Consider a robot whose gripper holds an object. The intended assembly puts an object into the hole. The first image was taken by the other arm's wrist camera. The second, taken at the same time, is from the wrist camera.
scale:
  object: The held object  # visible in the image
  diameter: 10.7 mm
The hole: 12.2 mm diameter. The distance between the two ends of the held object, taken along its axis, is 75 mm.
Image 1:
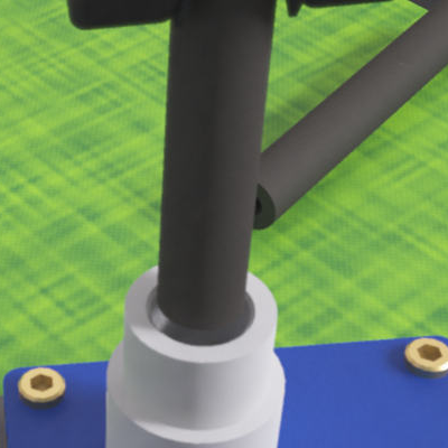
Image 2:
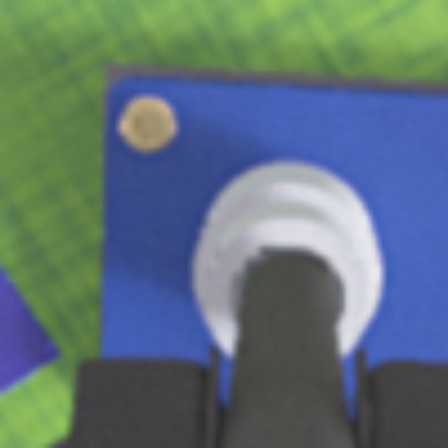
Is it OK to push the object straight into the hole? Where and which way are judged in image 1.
Yes. It's lined up and straight, so guide it straight in.
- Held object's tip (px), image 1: (200, 299)
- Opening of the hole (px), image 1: (200, 308)
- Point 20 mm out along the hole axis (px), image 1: (210, 179)
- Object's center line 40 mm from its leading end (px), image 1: (222, 14)
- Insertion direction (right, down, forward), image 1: [0.04, 0.75, 0.65]
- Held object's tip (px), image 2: (287, 299)
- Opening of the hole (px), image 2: (287, 299)
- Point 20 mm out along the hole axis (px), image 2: (286, 345)
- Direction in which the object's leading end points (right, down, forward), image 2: [-0.02, -0.30, 0.95]
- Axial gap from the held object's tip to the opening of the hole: 1 mm
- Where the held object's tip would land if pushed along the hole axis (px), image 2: (287, 297)
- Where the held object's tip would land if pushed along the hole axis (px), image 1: (199, 306)
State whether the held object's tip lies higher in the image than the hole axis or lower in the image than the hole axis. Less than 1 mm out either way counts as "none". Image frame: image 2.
none
